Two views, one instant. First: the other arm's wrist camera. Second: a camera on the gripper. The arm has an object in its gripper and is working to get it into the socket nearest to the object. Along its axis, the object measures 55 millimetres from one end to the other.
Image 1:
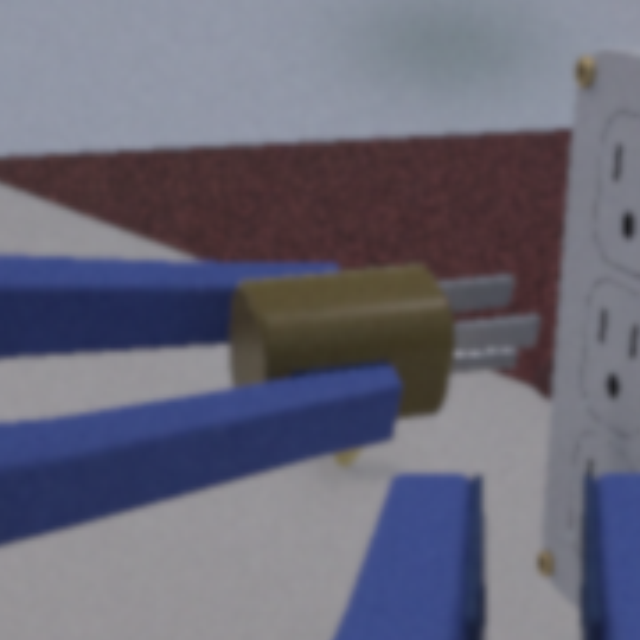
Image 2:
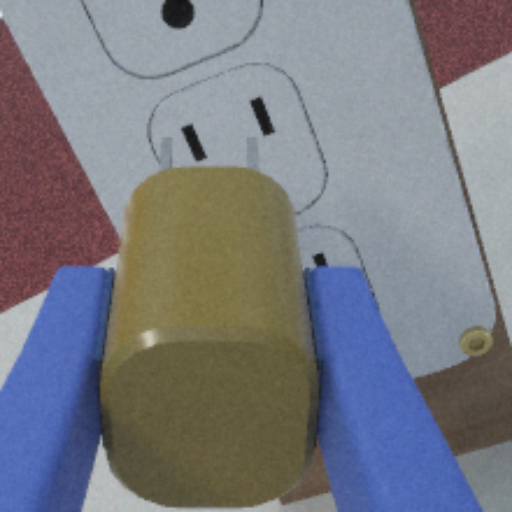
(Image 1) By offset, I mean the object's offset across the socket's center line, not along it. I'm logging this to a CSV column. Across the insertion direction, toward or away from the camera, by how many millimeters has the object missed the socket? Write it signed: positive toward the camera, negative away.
-1.0

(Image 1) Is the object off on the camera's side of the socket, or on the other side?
the other side

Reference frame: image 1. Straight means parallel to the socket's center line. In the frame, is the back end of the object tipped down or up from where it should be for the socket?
down

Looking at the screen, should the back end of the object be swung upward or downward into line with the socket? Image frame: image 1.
upward

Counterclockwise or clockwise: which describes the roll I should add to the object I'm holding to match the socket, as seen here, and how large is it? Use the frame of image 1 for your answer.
Counterclockwise, 22.6°.

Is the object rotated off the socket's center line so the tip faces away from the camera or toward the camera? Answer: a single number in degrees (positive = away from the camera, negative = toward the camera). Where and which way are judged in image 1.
-1.3
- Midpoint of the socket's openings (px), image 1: (615, 358)
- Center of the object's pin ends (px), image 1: (519, 331)
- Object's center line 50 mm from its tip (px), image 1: (272, 358)
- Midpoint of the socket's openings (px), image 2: (238, 155)
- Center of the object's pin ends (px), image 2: (209, 185)
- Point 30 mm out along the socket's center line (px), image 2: (241, 239)
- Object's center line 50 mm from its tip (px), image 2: (209, 400)
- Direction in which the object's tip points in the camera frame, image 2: [0.00, -0.62, 0.78]
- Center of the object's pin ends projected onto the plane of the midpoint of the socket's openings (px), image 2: (210, 131)
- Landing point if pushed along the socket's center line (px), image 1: (611, 325)
